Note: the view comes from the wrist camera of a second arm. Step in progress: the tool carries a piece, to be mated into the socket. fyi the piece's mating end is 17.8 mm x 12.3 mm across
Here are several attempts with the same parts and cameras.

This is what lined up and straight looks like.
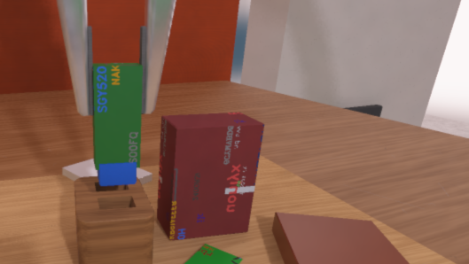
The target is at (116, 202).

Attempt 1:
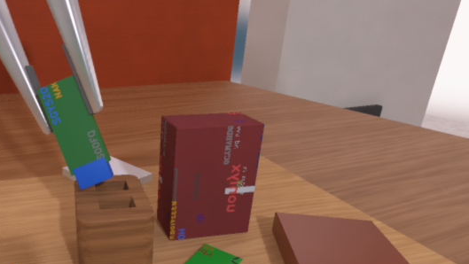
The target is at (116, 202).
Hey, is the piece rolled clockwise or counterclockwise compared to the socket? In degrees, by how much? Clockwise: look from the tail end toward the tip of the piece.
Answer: 8° clockwise
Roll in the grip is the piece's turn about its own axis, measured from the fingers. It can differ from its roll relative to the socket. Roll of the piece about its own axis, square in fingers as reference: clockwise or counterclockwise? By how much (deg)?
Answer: 22° counterclockwise
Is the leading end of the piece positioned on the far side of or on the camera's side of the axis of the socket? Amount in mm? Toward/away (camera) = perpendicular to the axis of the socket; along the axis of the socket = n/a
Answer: 11.4 mm to the far side
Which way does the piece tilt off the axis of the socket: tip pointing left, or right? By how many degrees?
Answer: 21° right

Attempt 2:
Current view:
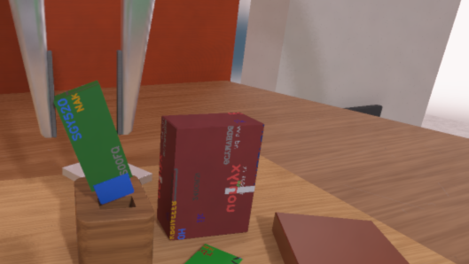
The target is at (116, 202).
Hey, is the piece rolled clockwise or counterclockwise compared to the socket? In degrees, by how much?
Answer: 0°
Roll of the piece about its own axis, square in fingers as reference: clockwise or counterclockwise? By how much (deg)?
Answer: 0°
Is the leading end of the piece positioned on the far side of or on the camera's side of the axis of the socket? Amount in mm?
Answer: 1.8 mm to the far side
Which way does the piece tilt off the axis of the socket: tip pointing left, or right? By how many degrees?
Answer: 19° right

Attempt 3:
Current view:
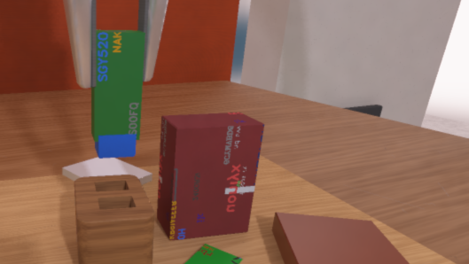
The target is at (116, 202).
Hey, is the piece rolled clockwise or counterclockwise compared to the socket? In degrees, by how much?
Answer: 3° counterclockwise
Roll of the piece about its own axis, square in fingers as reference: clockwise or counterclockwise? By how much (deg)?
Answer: 21° clockwise
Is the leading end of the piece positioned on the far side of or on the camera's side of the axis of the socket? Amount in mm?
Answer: 1.7 mm to the far side
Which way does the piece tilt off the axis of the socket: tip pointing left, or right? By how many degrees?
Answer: 1° left

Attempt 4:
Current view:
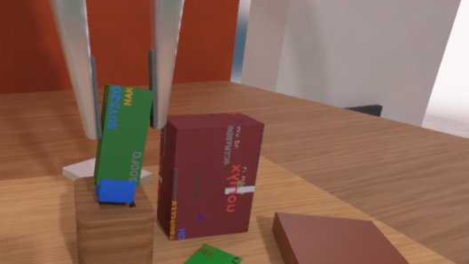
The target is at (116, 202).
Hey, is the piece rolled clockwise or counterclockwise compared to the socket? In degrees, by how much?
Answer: 4° counterclockwise
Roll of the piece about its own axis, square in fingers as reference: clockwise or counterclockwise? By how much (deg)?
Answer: 4° clockwise
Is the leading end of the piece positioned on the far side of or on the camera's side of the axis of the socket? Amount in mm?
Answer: 1.2 mm to the far side
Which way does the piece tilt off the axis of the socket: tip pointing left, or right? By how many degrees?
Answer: 8° left

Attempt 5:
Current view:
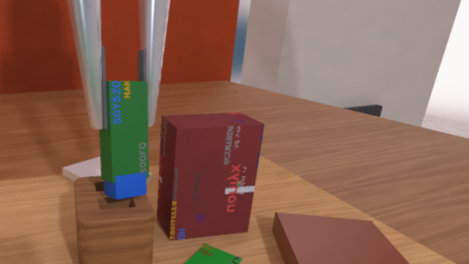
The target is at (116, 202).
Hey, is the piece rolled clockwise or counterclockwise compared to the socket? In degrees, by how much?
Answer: 23° counterclockwise
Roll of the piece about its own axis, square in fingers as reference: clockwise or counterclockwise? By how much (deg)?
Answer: 0°
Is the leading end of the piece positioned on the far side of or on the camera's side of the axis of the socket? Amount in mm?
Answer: 0.2 mm to the far side
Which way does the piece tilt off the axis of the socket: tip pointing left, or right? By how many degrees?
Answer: 2° right

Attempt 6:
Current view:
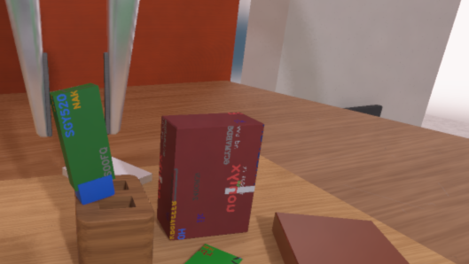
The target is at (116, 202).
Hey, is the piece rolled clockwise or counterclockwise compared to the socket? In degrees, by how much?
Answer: 14° counterclockwise
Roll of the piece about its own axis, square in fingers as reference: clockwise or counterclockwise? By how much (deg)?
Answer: 13° counterclockwise
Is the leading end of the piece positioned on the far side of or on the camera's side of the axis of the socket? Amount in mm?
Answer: 4.8 mm to the far side
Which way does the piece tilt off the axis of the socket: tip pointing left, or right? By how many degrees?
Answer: 9° right

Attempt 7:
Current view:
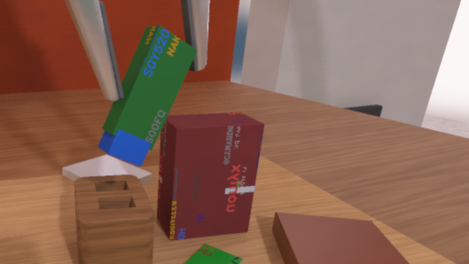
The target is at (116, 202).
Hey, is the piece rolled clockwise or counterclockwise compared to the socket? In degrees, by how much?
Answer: 16° counterclockwise
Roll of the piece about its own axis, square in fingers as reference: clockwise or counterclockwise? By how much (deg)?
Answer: 2° counterclockwise
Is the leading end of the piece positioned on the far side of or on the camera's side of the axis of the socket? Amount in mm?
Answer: 13.6 mm to the camera's side
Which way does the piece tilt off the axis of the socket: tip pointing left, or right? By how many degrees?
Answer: 24° left
